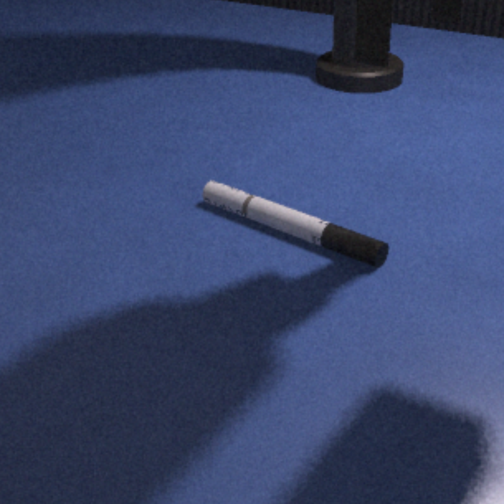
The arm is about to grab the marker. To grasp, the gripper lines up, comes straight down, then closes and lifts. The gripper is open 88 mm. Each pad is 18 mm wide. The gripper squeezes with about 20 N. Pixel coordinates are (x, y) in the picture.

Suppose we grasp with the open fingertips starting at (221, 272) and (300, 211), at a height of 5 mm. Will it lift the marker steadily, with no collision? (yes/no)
yes
